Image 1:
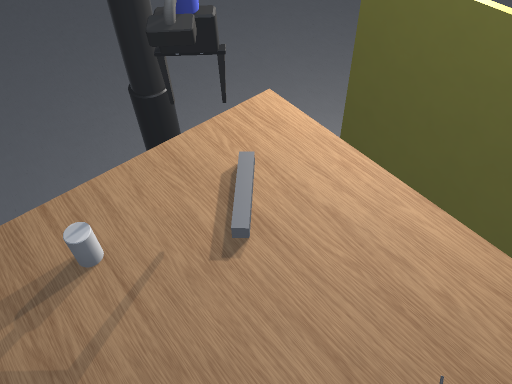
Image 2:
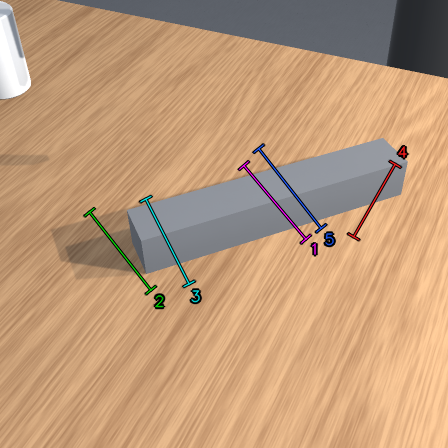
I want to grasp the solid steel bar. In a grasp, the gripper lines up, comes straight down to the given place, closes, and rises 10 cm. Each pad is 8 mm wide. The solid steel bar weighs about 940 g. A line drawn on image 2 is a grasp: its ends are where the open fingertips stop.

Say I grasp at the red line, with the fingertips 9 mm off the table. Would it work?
No.
